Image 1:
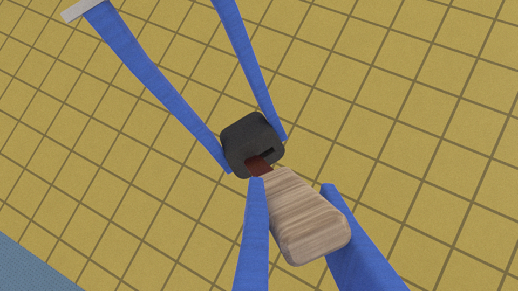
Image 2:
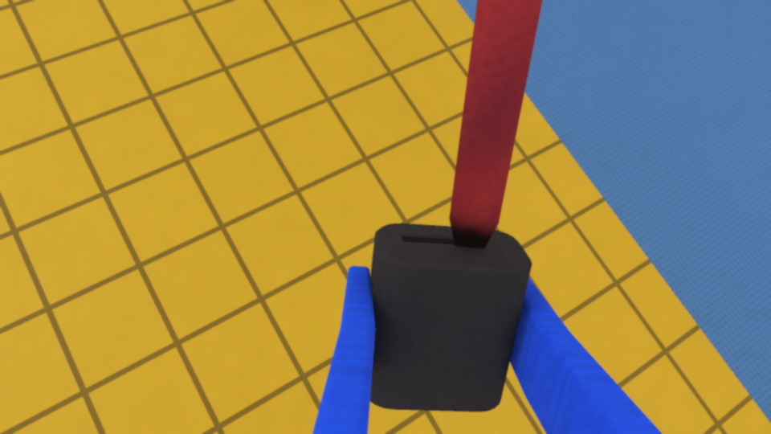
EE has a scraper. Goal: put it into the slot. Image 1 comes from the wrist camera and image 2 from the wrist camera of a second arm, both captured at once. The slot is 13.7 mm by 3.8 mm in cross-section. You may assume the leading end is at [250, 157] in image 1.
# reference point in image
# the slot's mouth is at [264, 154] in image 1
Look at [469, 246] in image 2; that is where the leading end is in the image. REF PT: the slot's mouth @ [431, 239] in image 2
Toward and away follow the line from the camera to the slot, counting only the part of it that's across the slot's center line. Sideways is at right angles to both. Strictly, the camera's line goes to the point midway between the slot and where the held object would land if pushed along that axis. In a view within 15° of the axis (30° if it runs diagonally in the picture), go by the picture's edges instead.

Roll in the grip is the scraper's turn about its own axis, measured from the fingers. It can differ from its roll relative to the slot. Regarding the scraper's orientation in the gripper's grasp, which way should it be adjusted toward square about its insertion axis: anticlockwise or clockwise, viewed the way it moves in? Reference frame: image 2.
Clockwise

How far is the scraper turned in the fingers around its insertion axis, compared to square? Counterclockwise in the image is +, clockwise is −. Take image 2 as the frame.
28°

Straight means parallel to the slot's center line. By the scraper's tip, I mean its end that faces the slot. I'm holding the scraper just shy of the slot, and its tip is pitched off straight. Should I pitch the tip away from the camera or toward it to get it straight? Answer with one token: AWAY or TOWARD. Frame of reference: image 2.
TOWARD

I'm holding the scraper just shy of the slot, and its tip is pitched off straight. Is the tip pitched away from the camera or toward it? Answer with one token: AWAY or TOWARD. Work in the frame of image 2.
AWAY

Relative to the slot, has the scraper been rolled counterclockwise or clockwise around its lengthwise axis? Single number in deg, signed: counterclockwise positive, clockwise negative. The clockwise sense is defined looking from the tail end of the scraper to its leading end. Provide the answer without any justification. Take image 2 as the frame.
-10

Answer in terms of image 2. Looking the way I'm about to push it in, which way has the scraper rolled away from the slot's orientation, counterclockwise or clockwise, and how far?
Clockwise, 10°.

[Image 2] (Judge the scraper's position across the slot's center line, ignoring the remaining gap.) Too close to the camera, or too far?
Too close.

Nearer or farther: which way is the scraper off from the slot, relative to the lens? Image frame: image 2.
Nearer

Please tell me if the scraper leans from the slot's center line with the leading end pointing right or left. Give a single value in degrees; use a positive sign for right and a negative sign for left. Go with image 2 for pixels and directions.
1
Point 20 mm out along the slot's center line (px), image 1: [272, 169]
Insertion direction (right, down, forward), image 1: [-0.22, -0.40, 0.89]
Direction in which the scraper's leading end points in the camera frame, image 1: [-0.17, -0.15, 0.97]
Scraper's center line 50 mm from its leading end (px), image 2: [503, 35]
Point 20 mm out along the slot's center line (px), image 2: [443, 158]
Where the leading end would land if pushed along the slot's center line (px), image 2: [469, 248]
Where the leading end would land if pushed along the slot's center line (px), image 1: [250, 157]
